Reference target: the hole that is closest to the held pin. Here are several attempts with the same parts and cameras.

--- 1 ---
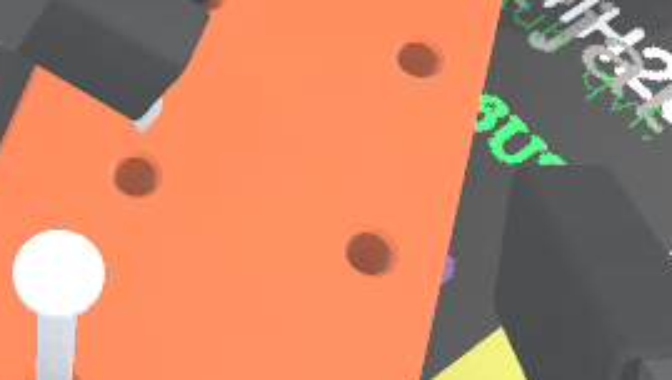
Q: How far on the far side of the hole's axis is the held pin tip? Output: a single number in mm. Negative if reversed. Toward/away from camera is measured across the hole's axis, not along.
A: 0.0
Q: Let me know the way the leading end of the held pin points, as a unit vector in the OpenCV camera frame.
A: [-0.01, 0.59, 0.81]

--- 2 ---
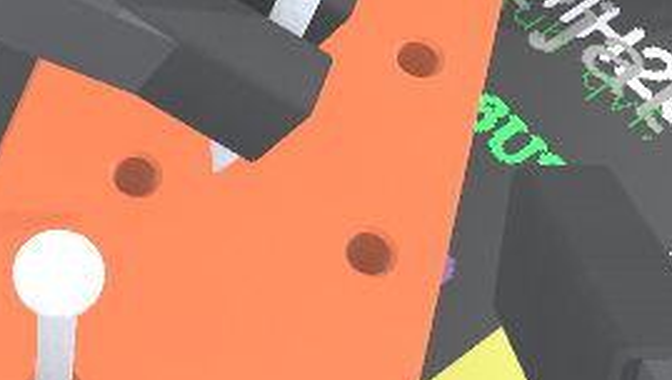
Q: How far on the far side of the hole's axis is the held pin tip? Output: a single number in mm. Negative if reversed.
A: -1.9
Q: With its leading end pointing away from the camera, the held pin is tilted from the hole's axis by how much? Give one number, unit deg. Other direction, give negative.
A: -4
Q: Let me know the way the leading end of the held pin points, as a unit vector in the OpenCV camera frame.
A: [-0.16, 0.62, 0.77]

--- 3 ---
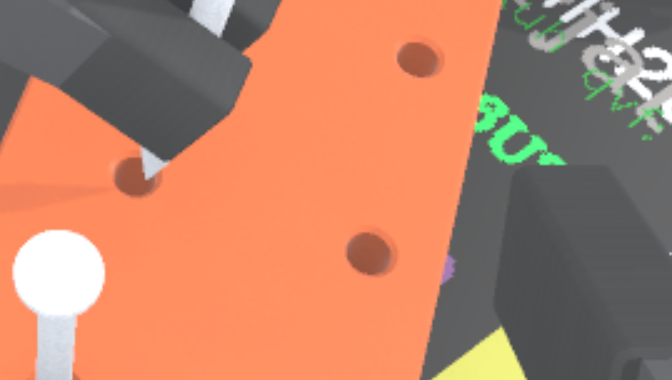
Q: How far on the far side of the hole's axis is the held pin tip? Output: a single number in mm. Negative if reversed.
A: -1.4
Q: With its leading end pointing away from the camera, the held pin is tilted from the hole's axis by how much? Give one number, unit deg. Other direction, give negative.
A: -5
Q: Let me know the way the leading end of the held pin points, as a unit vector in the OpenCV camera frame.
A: [-0.14, 0.63, 0.77]

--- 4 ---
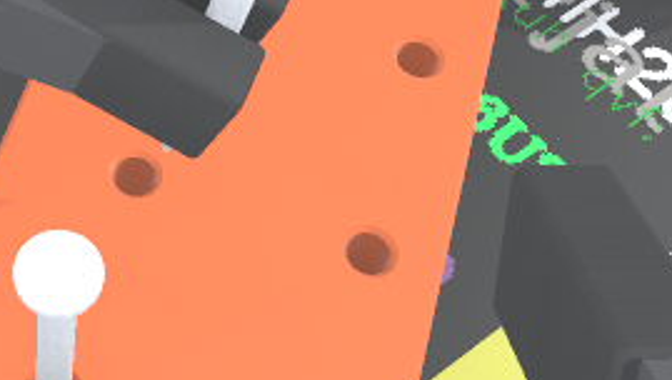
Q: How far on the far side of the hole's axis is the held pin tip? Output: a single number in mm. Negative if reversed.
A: -1.1
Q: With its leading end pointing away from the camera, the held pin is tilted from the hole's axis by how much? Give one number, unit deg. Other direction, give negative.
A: +2
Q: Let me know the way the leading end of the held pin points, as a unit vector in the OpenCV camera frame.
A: [-0.12, 0.54, 0.83]

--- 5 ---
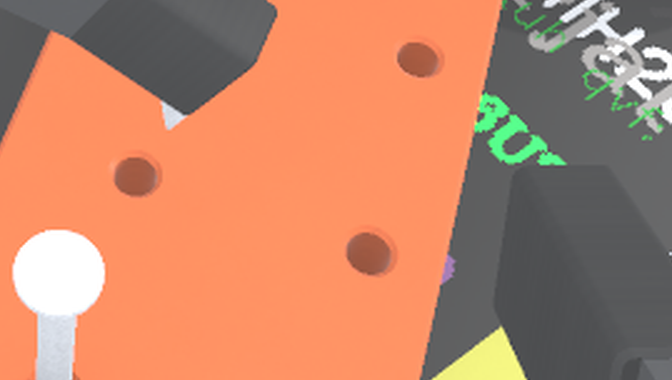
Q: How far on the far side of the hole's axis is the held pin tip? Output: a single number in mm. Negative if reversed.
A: -0.8
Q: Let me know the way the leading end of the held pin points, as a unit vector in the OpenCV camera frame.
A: [-0.12, 0.59, 0.80]

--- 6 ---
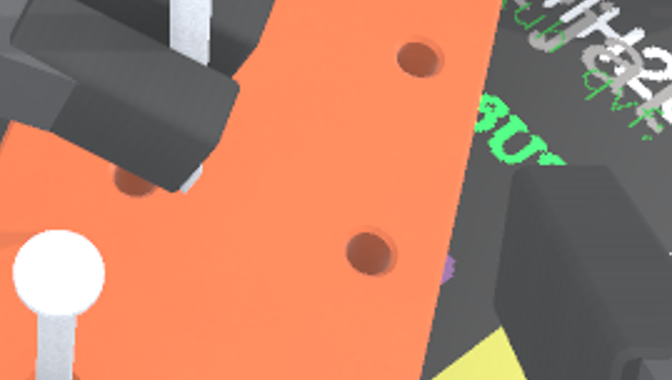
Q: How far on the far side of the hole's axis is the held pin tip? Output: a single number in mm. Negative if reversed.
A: -5.4
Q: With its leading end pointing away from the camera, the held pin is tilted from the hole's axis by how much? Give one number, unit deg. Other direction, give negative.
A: +1
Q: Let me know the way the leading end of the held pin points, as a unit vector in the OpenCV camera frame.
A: [0.06, 0.58, 0.81]

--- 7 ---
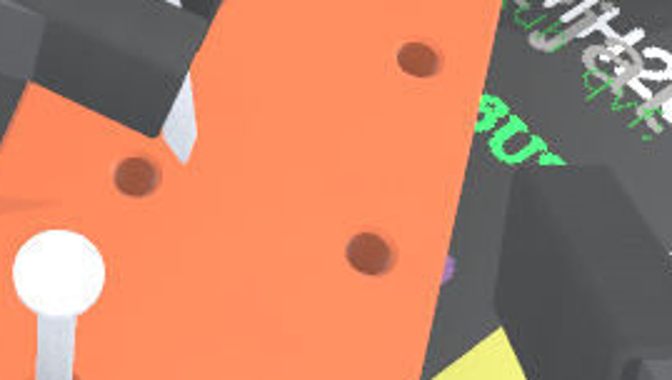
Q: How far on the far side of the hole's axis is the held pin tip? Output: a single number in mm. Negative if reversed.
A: -1.2
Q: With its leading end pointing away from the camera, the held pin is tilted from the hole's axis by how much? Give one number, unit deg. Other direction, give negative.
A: -4
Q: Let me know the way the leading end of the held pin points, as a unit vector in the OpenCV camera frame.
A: [0.15, 0.66, 0.74]

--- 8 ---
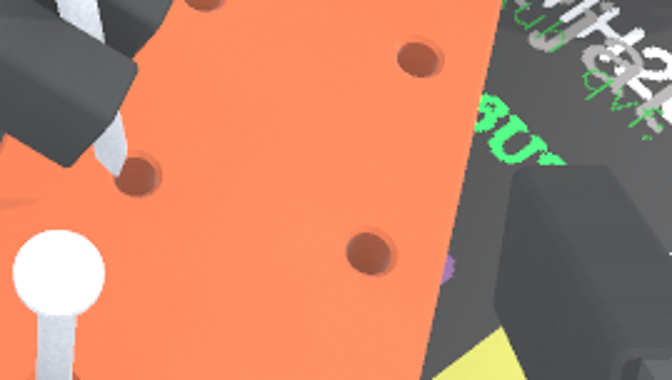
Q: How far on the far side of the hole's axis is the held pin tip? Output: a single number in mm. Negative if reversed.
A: -3.1
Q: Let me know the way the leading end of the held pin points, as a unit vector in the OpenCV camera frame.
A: [0.15, 0.59, 0.79]
